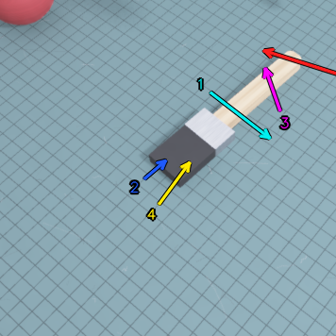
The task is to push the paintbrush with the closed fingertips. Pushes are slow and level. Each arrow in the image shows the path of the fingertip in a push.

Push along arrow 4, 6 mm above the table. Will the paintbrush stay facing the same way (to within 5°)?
Yes.
